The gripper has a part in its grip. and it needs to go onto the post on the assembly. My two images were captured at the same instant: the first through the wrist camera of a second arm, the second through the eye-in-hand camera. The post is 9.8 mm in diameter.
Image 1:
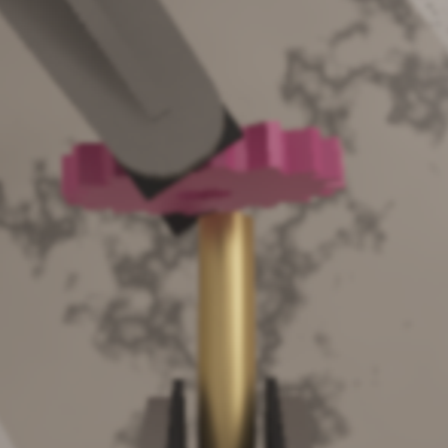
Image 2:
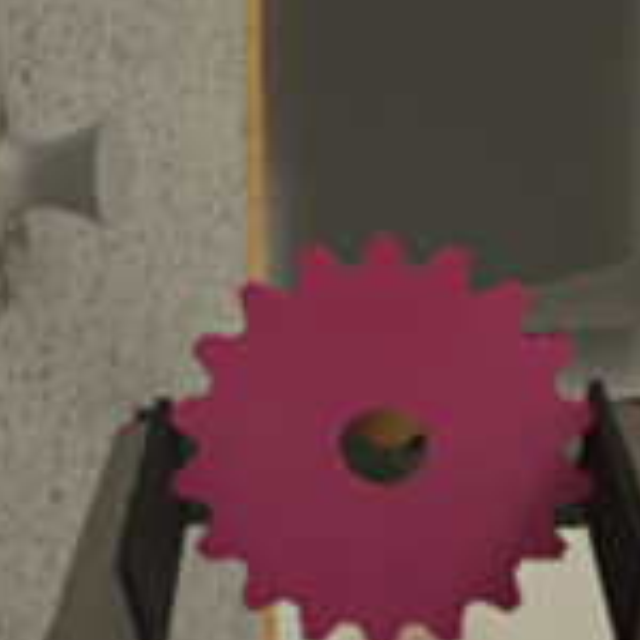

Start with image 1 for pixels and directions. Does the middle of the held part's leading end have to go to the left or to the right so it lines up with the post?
Right
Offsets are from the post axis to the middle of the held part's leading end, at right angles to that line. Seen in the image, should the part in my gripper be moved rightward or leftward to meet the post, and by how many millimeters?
Rightward, 4 mm
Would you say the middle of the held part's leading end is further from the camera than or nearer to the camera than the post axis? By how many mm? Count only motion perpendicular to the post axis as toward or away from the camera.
0 mm
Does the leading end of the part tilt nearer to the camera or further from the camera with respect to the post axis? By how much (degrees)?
Further, 10 degrees
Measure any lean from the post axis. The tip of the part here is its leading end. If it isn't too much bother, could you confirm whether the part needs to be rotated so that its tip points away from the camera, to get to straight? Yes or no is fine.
No
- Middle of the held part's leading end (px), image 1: (203, 194)
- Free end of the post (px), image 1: (226, 220)
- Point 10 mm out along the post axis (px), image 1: (226, 167)
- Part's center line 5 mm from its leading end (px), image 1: (202, 167)
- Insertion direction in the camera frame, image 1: [0.00, 0.98, -0.18]
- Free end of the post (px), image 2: (388, 408)
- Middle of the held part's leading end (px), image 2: (381, 443)
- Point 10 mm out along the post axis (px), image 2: (373, 414)
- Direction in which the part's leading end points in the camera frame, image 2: [-0.01, -0.01, 1.00]
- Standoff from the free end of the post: 5 mm
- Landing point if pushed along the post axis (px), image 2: (388, 439)
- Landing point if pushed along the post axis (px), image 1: (203, 220)
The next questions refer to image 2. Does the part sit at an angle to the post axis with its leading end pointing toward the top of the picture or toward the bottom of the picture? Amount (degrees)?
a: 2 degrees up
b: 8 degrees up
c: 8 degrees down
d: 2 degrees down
a
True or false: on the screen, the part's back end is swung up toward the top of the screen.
False
